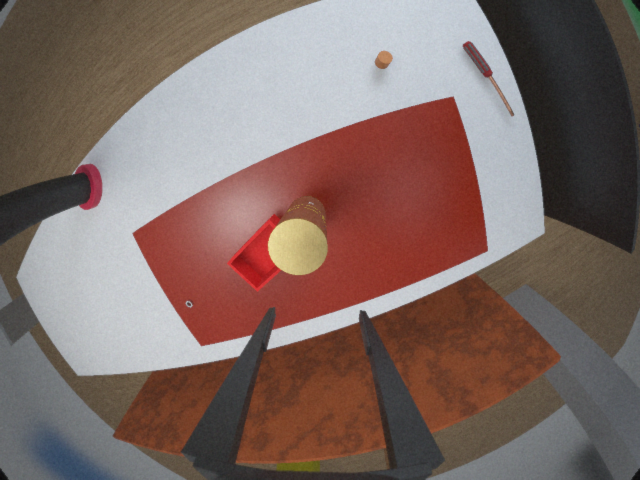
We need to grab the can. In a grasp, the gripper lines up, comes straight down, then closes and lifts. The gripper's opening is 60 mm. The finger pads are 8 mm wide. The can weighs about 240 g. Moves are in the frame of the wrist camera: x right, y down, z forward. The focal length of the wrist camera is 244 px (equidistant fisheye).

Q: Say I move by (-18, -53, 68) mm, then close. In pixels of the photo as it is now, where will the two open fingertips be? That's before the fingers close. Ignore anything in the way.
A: (269, 238) and (330, 240)

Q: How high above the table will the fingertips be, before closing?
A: 111 mm

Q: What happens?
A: It's held firmly, and lifts cleanly.
